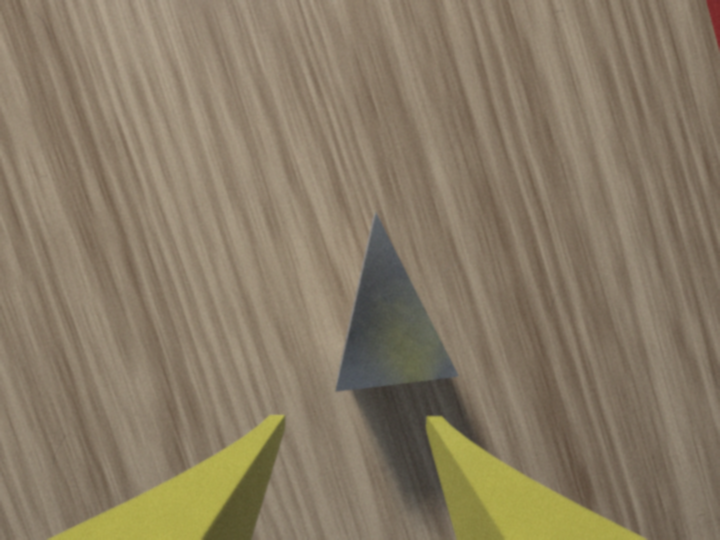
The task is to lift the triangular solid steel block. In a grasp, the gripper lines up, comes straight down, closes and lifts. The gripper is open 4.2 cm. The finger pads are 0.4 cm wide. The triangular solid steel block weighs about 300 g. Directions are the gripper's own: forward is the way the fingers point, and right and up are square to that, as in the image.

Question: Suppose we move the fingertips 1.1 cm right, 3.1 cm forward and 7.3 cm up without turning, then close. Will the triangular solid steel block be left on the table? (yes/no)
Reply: yes

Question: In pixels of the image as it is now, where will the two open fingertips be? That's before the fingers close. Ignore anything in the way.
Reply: (330, 188) and (445, 190)

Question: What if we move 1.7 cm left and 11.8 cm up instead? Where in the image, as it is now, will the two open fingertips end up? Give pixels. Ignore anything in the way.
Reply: (227, 11) and (375, 13)

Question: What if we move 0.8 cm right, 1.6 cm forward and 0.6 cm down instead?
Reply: (317, 418) and (442, 419)

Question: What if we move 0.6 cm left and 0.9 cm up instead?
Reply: (264, 389) and (405, 391)
